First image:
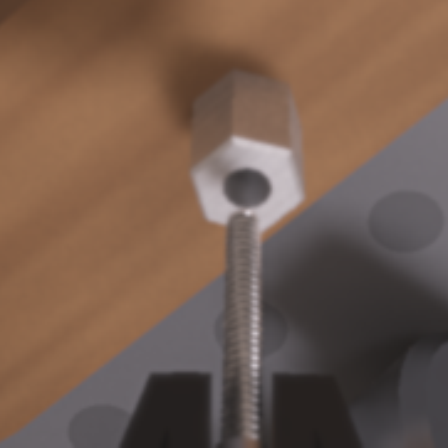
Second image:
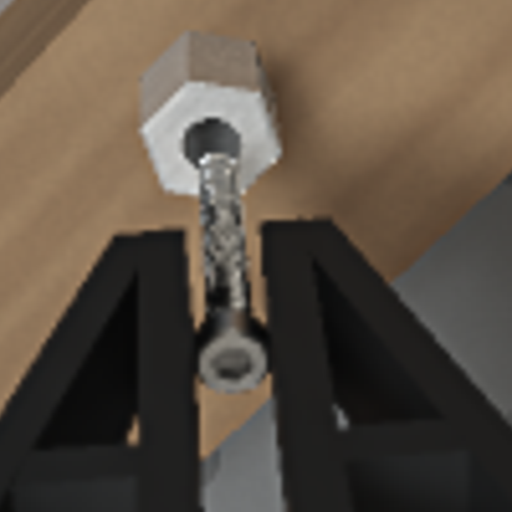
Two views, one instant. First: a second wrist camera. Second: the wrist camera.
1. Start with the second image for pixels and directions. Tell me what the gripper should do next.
It's lined up and straight, so slide it straight in.
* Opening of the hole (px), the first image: (247, 188)
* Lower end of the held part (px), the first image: (243, 222)
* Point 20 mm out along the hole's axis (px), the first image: (246, 382)
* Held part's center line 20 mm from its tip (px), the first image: (241, 430)
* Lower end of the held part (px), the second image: (218, 170)
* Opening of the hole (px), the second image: (211, 145)
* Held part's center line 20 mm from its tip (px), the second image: (229, 320)
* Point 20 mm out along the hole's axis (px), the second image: (221, 286)
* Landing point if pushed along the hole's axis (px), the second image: (216, 144)
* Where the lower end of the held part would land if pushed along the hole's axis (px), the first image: (243, 188)
